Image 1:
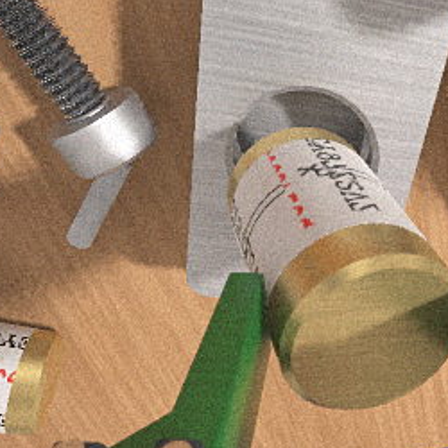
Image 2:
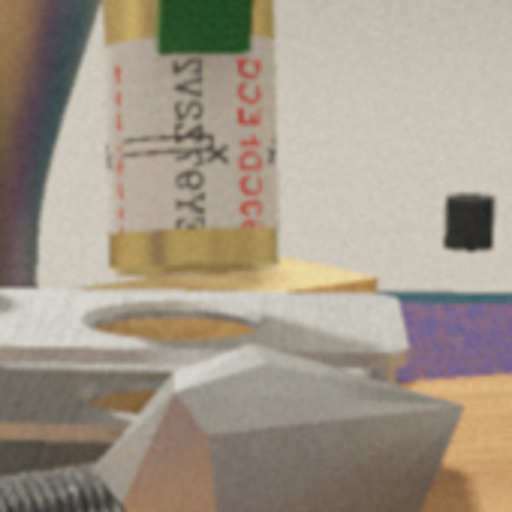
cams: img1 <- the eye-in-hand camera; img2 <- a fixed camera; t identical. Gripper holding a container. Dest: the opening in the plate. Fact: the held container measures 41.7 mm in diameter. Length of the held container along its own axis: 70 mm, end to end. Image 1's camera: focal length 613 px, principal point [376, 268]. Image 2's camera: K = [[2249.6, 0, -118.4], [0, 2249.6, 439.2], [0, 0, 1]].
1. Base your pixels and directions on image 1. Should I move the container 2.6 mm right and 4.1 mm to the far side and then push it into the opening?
Not yet. That move goes the wrong way. Swing the container's tail end 12 deg left, pivoting on its leading end. Move the container 2.6 mm right and 4.1 mm to the near side. Then push it straight in.
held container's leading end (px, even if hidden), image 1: [297, 192]
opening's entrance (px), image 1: [303, 161]
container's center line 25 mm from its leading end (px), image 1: [320, 234]
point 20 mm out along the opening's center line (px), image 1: [306, 192]
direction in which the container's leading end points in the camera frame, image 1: [-0.34, -0.55, 0.76]
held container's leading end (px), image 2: [193, 274]
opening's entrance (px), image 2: [174, 319]
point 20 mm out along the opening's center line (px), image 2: [175, 239]
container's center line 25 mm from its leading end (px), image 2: [191, 172]
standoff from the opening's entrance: 11.7 mm
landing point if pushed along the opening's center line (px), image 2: [192, 321]
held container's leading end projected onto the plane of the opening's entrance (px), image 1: [296, 174]
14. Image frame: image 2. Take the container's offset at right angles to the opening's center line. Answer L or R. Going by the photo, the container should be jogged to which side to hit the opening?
L
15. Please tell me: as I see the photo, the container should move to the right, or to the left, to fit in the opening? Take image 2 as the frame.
To the left
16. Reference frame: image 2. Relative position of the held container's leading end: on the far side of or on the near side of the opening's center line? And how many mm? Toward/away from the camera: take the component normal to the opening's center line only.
1.8 mm to the near side
